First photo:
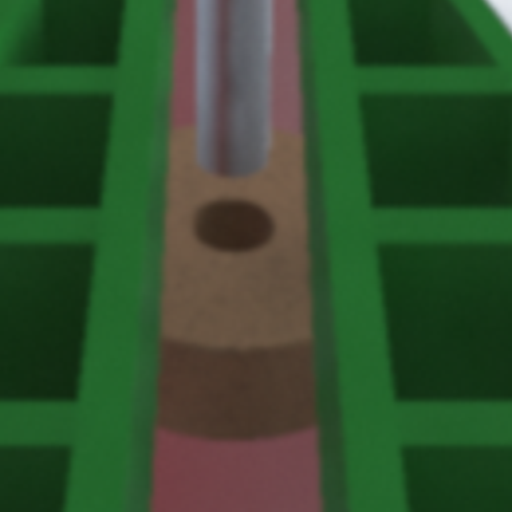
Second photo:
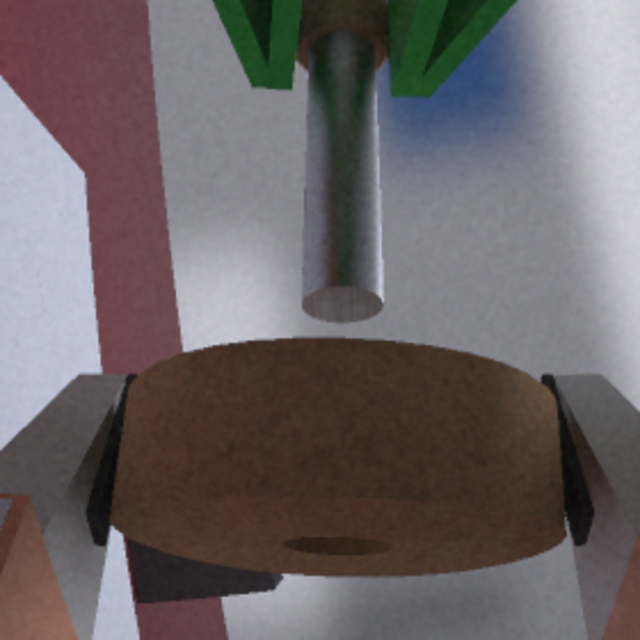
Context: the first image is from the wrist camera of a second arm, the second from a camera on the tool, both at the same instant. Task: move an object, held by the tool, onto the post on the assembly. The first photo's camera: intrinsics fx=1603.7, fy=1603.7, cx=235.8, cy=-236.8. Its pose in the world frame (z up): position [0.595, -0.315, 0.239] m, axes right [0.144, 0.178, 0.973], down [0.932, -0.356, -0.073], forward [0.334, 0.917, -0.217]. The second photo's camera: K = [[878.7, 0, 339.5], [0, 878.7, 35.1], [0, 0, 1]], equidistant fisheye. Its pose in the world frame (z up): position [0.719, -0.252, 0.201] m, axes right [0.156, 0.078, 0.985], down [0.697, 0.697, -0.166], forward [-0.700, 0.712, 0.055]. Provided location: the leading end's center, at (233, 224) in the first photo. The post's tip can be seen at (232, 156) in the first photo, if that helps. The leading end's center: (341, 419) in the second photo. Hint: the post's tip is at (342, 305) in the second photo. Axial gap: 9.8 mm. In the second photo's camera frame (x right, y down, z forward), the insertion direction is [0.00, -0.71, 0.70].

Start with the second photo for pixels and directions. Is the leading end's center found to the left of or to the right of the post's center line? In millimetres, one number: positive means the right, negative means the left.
-0.1
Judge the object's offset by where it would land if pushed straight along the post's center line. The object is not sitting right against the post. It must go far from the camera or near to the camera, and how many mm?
Near to the camera, by 2.2 mm.
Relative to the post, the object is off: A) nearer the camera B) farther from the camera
B
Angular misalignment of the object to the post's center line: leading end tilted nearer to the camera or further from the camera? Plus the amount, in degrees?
Nearer, 0.9°
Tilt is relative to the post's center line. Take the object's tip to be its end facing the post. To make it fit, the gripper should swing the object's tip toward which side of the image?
Left
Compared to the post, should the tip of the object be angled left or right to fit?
Left.
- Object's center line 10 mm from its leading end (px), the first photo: (229, 302)
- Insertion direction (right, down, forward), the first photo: [0.01, -0.93, -0.36]
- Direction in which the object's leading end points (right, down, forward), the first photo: [0.04, -0.92, -0.38]
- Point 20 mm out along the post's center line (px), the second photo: (342, 531)
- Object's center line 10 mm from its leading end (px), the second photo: (337, 534)
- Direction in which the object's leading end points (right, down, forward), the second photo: [0.03, -0.73, 0.69]
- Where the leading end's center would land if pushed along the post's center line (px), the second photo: (341, 316)
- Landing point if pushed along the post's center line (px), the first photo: (234, 143)
